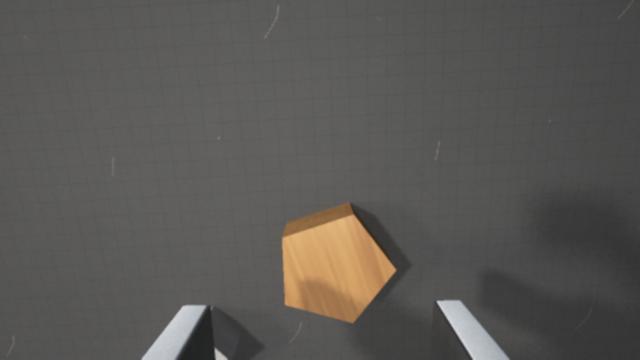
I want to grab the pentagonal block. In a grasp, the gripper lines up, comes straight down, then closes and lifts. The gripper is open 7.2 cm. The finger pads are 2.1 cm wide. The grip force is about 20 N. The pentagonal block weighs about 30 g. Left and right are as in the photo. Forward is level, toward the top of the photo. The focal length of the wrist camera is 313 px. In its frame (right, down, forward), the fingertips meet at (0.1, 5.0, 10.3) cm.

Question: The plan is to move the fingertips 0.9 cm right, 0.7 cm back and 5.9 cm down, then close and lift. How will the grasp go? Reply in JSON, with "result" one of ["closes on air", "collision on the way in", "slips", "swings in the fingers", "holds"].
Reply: {"result": "holds"}
